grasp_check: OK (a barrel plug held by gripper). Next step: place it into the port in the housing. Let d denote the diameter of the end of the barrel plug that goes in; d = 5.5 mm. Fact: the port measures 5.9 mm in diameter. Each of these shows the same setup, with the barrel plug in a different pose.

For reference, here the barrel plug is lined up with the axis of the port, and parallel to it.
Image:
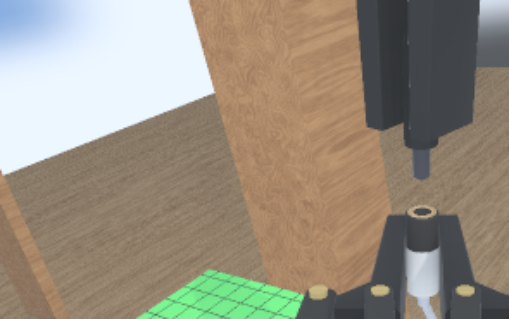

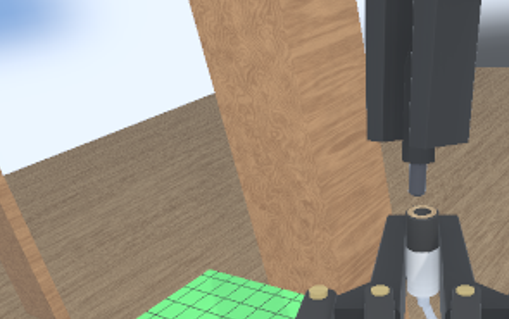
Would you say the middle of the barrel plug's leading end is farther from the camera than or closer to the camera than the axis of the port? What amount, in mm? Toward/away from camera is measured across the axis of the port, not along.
farther, 1.7 mm
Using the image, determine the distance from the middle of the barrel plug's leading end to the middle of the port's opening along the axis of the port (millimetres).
5.1 mm

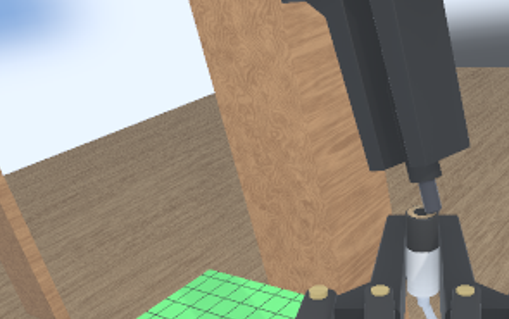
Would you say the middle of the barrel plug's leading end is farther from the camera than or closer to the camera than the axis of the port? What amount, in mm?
closer, 3.2 mm
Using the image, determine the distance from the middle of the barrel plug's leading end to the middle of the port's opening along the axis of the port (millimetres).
1.4 mm

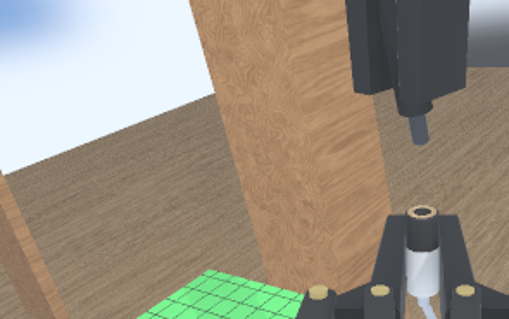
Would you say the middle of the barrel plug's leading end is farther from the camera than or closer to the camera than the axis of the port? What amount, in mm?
closer, 1.6 mm
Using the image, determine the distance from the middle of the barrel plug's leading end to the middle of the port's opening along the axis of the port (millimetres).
23.8 mm

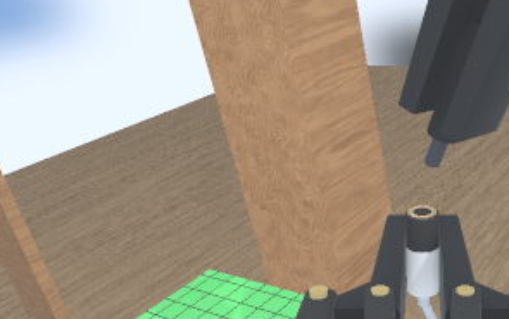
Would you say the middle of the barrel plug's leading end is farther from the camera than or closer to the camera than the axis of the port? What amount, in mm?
farther, 5.9 mm
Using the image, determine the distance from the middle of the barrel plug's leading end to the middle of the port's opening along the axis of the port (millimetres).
13.7 mm

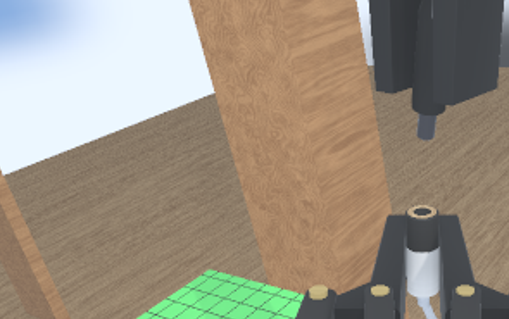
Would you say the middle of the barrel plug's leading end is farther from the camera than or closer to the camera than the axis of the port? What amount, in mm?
farther, 1.6 mm
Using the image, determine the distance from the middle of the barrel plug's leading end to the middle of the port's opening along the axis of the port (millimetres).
24.5 mm

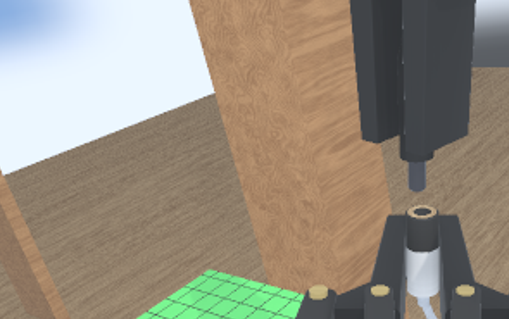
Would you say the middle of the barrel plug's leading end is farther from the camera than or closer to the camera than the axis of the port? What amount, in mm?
closer, 1.8 mm
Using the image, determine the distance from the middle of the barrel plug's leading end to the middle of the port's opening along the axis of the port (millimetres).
8.6 mm

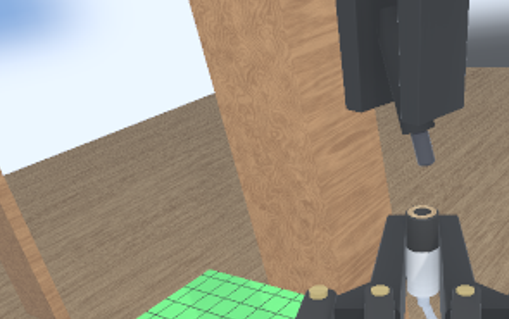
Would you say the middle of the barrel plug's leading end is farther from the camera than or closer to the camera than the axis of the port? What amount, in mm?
closer, 1.4 mm
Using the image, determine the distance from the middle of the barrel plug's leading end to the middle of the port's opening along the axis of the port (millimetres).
16.6 mm
